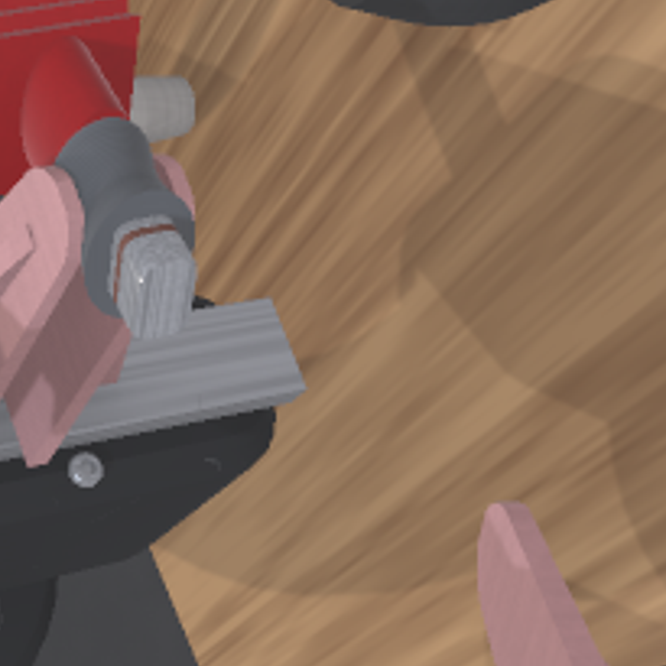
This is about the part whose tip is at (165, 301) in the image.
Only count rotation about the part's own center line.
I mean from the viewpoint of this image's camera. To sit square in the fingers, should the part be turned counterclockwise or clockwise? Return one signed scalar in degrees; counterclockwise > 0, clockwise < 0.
-10.2
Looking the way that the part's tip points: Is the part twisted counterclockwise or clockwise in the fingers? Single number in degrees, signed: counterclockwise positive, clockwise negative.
-10.2
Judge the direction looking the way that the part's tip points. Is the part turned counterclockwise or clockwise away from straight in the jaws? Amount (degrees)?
Clockwise, 10.2 degrees
